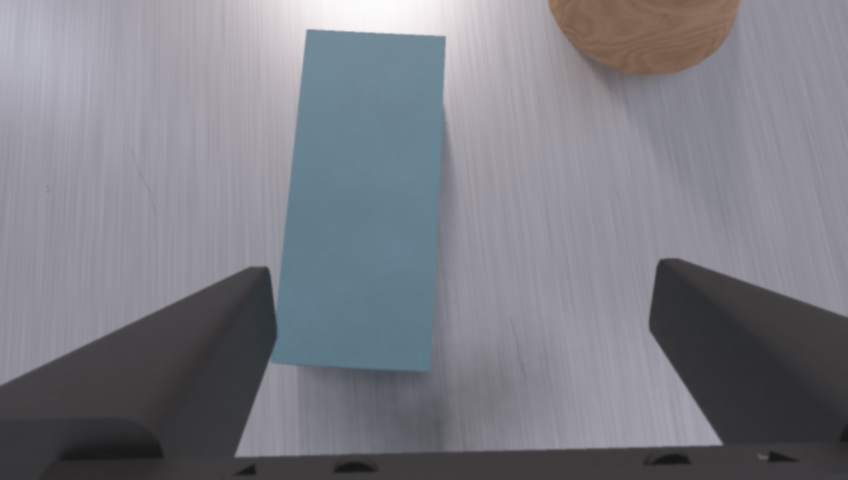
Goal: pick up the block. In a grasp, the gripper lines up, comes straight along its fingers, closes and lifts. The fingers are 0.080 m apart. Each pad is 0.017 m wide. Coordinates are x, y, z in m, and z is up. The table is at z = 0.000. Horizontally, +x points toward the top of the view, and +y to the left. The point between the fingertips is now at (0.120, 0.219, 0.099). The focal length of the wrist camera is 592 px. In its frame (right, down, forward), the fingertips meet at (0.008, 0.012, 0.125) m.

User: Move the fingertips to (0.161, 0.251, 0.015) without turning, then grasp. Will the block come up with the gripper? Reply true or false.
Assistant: true

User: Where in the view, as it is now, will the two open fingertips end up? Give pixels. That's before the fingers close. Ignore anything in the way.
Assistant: (247, 217) and (467, 213)

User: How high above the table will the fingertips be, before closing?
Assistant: 0.015 m

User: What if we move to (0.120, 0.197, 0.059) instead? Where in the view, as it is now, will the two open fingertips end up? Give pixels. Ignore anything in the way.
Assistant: (389, 320) and (677, 314)

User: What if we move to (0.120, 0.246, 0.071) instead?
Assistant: (193, 315) and (505, 309)

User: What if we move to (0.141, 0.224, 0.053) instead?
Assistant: (296, 247) and (568, 242)

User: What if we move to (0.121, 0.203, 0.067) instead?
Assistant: (362, 311) and (664, 305)
